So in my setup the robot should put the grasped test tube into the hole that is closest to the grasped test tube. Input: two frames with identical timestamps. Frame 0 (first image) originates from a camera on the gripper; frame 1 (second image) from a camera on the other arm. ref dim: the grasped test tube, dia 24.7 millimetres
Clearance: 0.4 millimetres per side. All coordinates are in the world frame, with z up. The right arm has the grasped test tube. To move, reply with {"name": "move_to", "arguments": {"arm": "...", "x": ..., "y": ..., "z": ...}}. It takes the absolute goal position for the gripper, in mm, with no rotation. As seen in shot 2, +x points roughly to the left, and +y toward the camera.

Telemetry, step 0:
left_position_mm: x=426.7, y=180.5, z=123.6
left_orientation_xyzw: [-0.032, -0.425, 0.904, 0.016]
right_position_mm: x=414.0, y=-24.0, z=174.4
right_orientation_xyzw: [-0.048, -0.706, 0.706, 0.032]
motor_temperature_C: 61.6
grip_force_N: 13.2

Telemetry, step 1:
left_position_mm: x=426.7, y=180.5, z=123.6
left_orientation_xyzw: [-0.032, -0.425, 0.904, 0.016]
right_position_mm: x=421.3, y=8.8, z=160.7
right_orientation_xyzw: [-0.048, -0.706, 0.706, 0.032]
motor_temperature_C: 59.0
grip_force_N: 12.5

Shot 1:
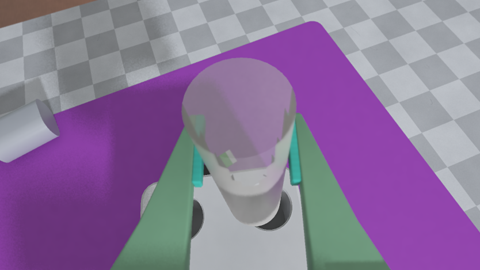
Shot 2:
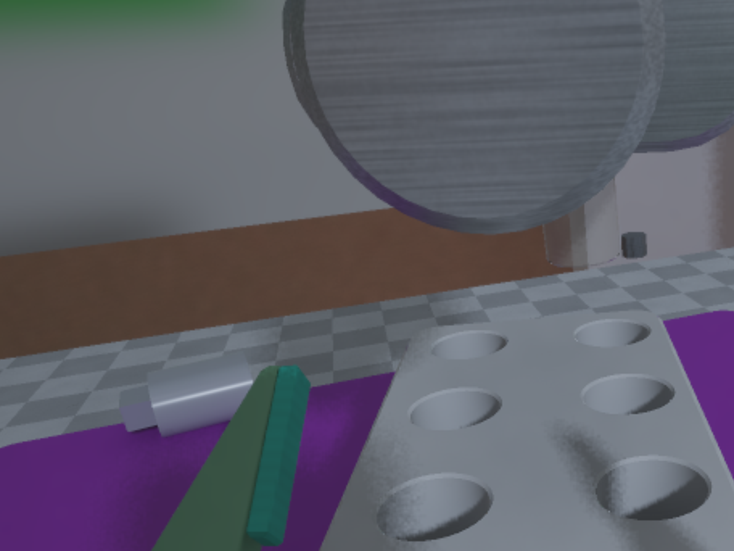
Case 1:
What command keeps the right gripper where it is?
{"name": "move_to", "arguments": {"arm": "right", "x": 421.3, "y": 8.8, "z": 160.7}}
